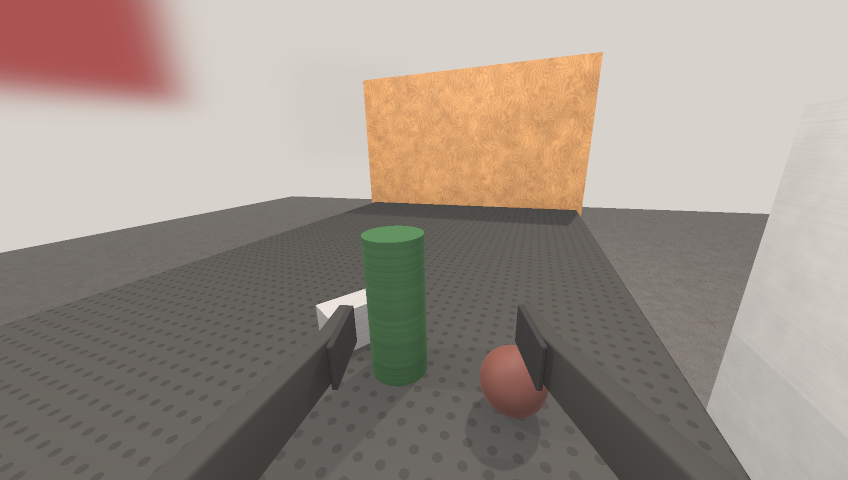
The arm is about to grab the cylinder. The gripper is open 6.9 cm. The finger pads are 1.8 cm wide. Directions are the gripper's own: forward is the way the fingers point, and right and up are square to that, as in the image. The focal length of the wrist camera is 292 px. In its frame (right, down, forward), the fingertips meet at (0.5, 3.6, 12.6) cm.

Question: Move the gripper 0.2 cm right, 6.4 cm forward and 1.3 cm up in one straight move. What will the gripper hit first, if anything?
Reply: The cylinder
